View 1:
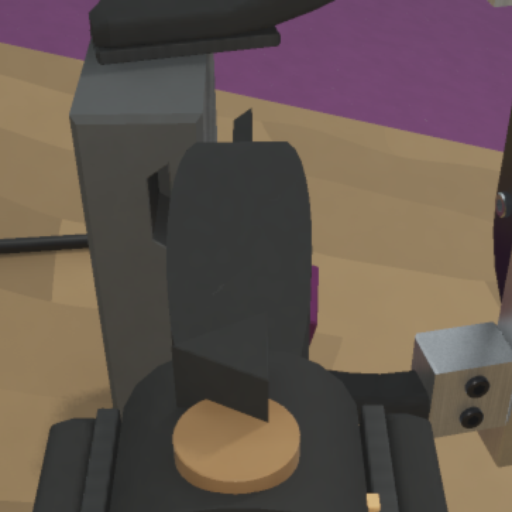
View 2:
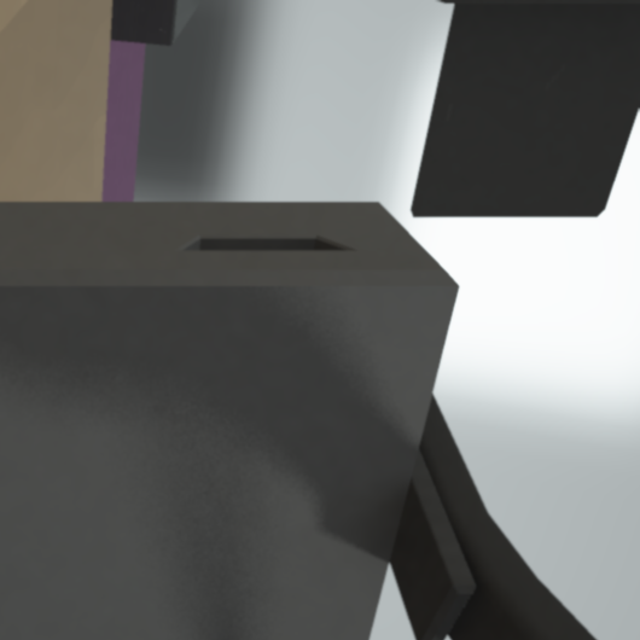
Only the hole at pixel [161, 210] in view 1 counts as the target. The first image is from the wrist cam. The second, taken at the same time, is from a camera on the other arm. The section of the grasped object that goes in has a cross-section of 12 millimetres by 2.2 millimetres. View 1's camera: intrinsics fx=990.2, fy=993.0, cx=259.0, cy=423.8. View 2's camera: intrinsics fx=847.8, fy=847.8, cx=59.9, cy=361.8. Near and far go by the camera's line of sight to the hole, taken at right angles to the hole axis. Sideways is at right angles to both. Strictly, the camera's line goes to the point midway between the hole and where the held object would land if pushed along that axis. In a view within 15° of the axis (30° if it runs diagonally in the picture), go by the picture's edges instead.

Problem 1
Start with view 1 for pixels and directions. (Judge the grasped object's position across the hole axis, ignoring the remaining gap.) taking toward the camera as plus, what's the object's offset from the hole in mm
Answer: +12.9 mm
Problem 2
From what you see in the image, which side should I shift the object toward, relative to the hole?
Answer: The left
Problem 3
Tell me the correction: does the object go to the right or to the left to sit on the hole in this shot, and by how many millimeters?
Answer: To the left, 9.8 millimeters
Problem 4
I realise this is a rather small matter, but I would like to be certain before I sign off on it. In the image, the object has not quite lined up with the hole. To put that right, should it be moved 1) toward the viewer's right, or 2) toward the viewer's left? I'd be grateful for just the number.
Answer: 2
